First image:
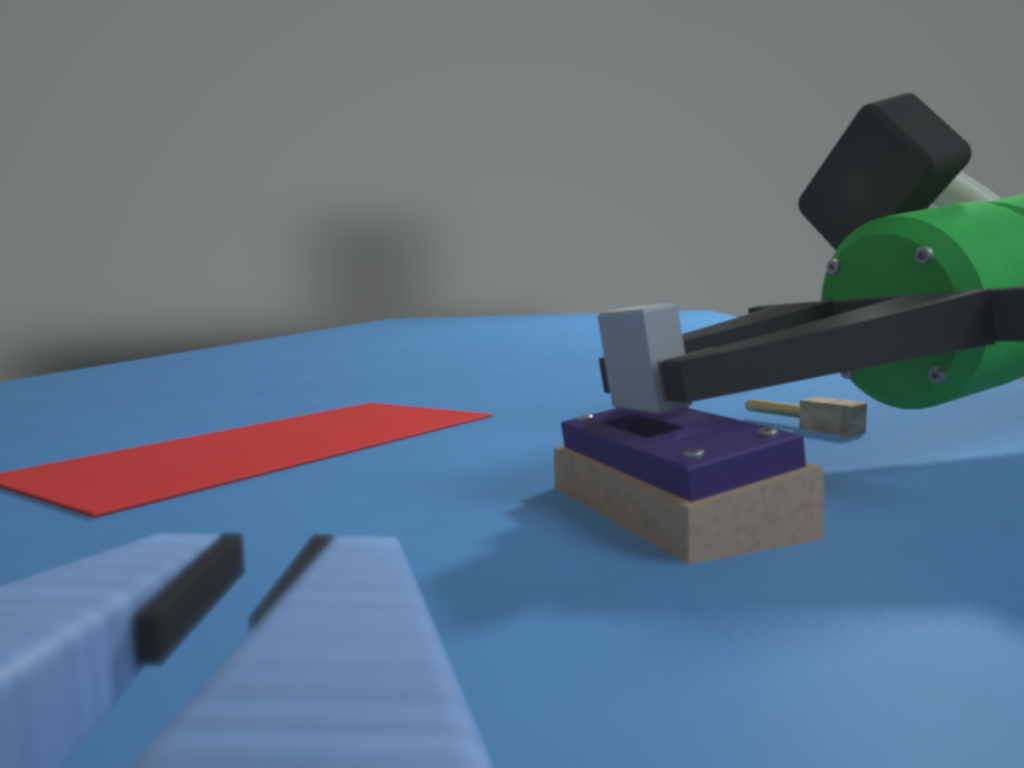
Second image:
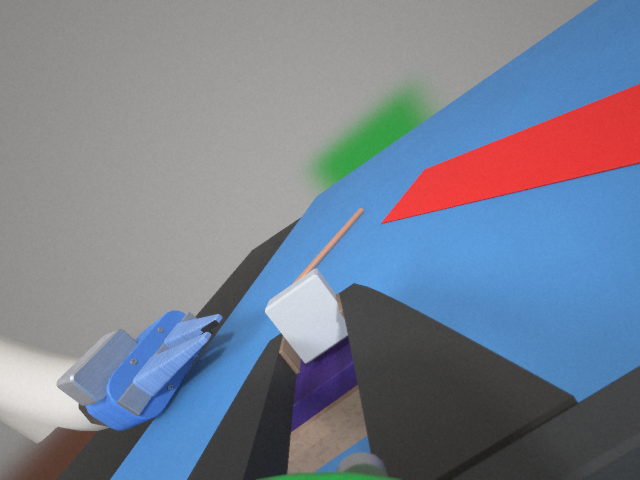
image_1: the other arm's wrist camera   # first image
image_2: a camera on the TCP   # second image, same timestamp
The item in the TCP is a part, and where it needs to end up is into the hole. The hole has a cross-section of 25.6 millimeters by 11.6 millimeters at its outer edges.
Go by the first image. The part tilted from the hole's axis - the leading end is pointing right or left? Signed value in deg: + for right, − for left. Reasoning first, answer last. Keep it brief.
Leading end at [651, 407]
20 mm back along its center line: [639, 335]
If it were straight, that would be at [641, 335]
The difference has a component of 2.4 px left
At about 3.78 px/mm, that's 2.4 / 3.78 = 0.6 mm
Its rear end leans asin(0.6 / 20) = 2° that way, so its leading end points right
Final answer: 2
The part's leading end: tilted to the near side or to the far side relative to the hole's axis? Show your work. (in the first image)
Leading end at [651, 407]
20 mm back along its center line: [639, 335]
If it were straight, that would be at [641, 335]
The difference has a component of 0.5 px to the far side
At about 0.51 px/mm, that's 0.5 / 0.51 = 1.0 mm
Its rear end leans asin(1.0 / 20) = 3° that way, so its leading end points to the near side
Final answer: near side
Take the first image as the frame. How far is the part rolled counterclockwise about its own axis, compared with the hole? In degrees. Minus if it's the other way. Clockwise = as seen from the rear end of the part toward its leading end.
1
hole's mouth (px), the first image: [640, 425]
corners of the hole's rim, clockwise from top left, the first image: [599, 422], [635, 413], [685, 427], [647, 438]
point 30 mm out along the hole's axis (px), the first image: [626, 316]
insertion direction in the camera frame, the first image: [0.16, 0.97, 0.19]
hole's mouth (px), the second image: [337, 343]
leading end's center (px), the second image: [331, 341]
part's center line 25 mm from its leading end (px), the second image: [294, 292]
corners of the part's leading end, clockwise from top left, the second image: [308, 351], [353, 321], [355, 330], [308, 362]
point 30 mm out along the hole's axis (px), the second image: [291, 289]
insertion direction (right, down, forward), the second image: [0.63, 0.77, 0.13]
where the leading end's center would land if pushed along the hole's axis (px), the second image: [337, 348]
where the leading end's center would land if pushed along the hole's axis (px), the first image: [652, 422]
